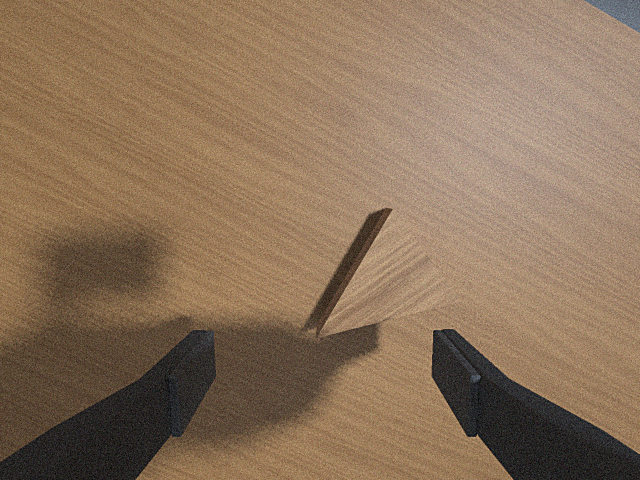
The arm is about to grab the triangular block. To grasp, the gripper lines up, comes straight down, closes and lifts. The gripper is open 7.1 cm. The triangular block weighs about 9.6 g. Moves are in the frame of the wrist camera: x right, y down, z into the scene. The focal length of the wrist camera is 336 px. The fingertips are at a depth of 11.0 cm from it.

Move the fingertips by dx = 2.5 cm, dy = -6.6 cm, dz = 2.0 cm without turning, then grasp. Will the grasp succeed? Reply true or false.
false
